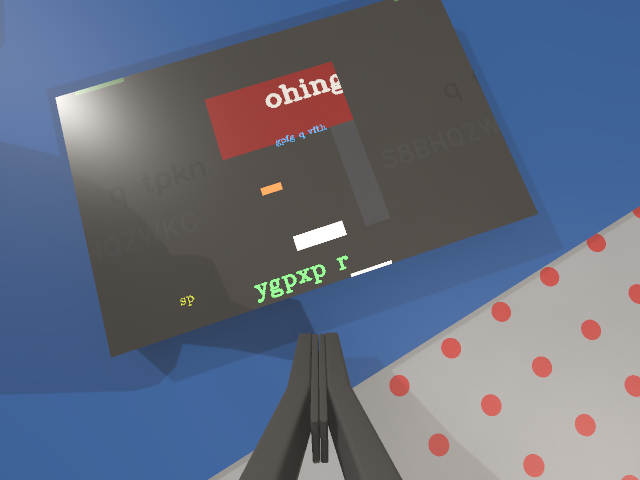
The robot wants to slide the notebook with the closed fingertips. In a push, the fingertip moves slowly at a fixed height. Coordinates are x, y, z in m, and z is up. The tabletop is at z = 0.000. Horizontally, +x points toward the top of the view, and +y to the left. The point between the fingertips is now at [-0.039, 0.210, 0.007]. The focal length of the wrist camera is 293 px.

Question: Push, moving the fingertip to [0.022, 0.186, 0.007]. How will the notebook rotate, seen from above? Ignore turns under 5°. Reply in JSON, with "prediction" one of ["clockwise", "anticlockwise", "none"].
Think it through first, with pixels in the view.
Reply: The push goes from [319, 352] to [385, 174].
In the view, it goes mostly up.
The center of mass is at [290, 161].
The push's line passes right of the center of mass.
Pushing up, right of the center of mass, turns it counterclockwise.
Answer: {"prediction": "anticlockwise"}
